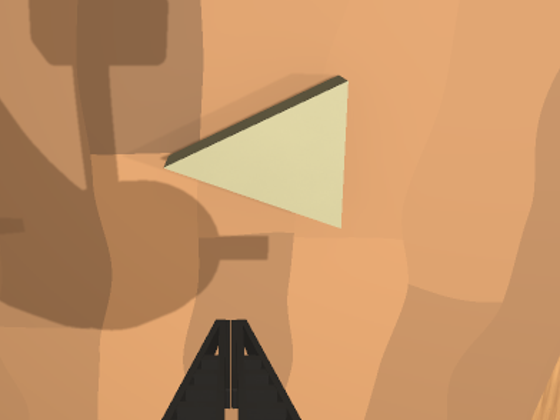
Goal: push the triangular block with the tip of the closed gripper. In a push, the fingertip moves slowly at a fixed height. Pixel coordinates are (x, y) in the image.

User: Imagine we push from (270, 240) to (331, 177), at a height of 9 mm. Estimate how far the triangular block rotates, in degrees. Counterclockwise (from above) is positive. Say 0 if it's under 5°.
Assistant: 34
